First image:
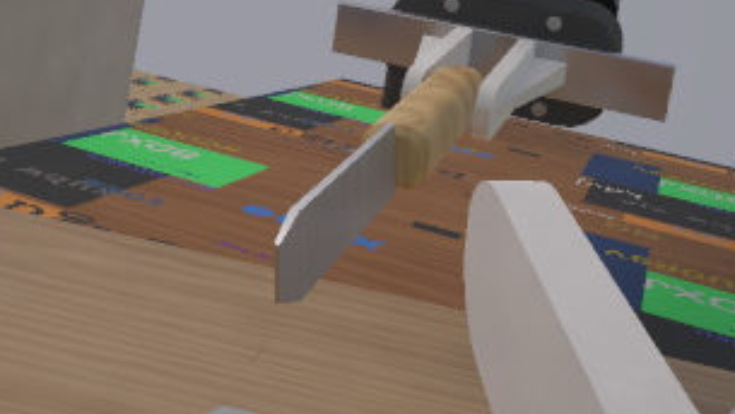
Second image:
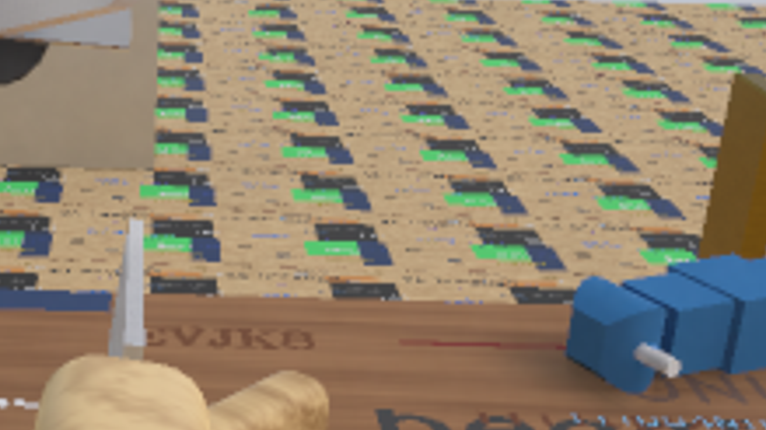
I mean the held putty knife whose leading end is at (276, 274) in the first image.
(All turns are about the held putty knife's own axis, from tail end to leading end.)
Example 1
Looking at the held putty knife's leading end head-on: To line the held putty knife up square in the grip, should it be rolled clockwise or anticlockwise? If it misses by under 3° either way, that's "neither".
clockwise

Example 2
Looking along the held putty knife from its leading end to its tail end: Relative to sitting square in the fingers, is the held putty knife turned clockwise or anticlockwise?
anticlockwise

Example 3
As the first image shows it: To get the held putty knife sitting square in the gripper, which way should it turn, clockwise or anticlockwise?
clockwise

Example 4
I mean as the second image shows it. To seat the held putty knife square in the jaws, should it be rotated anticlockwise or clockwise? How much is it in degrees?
7.9° anticlockwise
